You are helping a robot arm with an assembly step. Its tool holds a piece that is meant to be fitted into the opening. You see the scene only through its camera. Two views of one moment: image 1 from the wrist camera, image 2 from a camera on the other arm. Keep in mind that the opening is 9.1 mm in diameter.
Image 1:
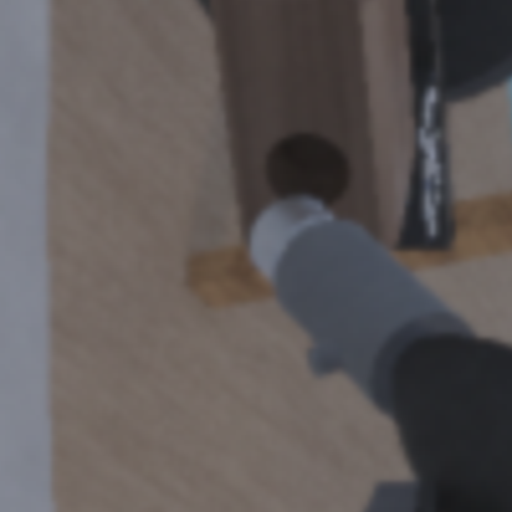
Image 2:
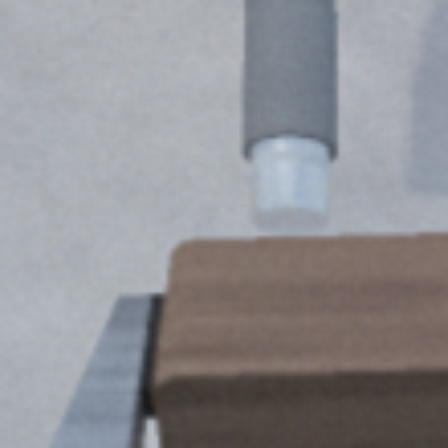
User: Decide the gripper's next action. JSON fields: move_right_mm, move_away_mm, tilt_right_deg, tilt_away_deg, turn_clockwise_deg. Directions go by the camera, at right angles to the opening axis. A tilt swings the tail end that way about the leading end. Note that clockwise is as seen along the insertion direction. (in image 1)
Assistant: {"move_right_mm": 0.0, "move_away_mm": 0.1, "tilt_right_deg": -31, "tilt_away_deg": 13, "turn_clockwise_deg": 0}
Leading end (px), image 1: [289, 235]
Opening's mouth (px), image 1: [307, 171]
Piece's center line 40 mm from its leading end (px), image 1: [495, 436]
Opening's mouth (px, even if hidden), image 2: [287, 296]
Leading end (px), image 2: [289, 221]
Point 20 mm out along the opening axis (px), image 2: [289, 184]
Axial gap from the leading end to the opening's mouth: 13.0 mm
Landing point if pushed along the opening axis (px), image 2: [288, 296]
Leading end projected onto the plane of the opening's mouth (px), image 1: [307, 171]
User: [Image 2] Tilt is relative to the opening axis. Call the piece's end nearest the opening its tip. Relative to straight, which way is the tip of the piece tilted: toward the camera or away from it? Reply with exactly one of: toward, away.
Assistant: away
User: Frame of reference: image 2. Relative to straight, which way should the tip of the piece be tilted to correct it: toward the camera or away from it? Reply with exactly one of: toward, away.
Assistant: toward
